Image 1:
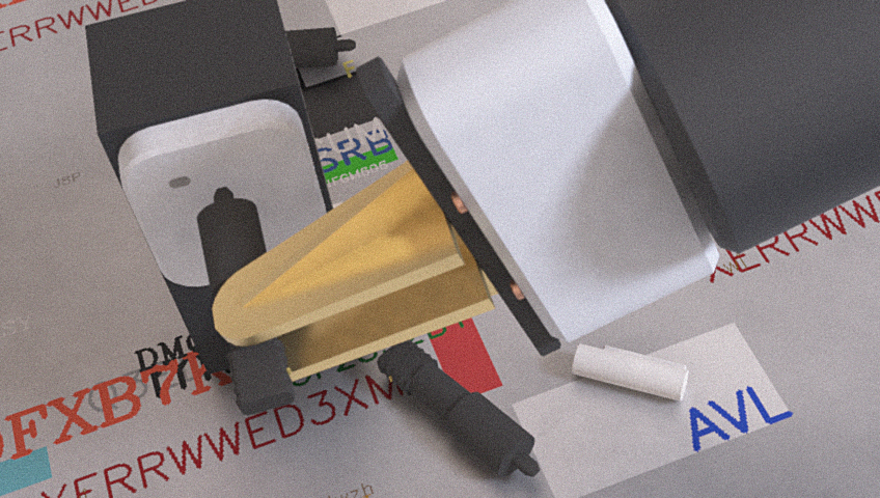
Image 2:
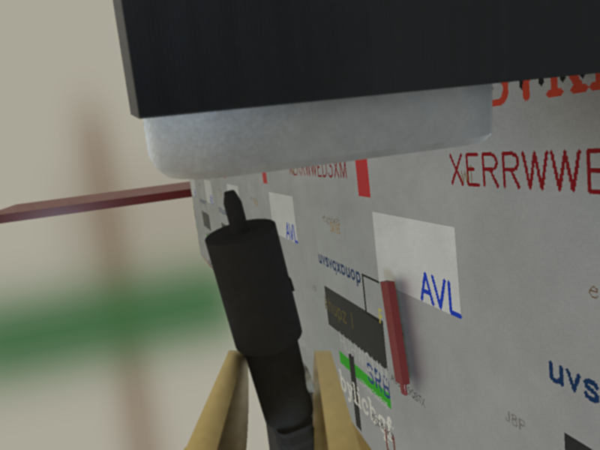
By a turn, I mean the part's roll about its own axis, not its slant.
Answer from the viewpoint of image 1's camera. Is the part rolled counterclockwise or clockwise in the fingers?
Clockwise
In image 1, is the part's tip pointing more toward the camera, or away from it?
Away
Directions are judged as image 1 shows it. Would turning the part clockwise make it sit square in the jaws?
No
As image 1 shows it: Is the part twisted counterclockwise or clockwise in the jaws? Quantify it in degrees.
16° clockwise
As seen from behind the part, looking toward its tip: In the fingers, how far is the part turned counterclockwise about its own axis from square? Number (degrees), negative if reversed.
-16
